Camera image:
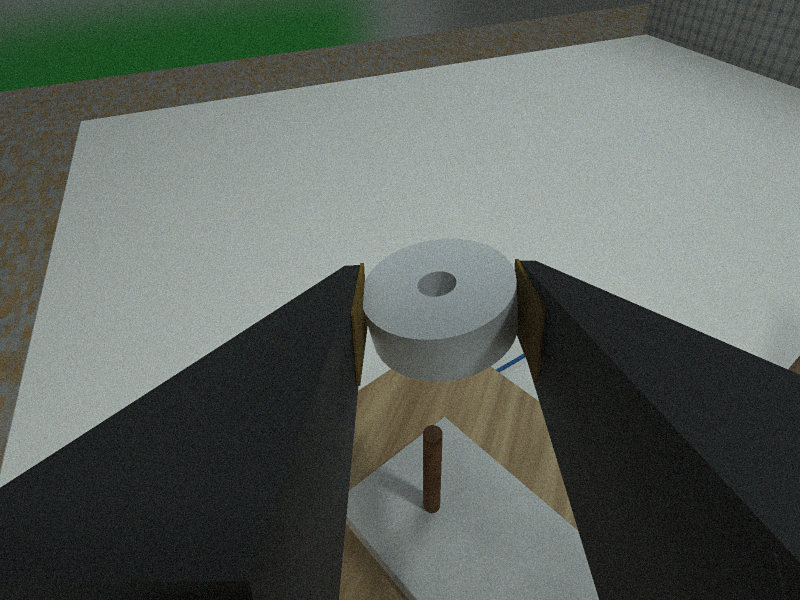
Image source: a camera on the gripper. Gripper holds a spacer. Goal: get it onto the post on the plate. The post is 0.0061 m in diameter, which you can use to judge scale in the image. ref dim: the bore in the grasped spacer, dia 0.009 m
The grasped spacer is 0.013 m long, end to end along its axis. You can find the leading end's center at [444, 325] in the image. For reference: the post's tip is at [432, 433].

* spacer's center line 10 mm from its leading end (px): [438, 294]
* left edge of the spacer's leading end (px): [373, 331]
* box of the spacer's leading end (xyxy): [372, 279, 518, 382]
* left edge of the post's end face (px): [422, 432]
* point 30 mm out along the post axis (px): [433, 367]
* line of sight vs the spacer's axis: 46 deg
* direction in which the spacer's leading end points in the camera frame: [0.18, 0.75, 0.64]
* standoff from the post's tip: 49 mm
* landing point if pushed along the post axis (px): [440, 443]
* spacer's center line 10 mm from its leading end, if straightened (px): [445, 294]
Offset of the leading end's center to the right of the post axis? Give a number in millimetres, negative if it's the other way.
2
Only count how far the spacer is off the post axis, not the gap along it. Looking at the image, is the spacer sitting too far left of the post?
No
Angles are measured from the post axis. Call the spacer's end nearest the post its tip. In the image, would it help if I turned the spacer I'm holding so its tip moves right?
No
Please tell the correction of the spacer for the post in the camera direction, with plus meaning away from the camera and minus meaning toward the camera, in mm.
+3 mm
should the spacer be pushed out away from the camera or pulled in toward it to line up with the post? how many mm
pushed out away from the camera, 3 mm
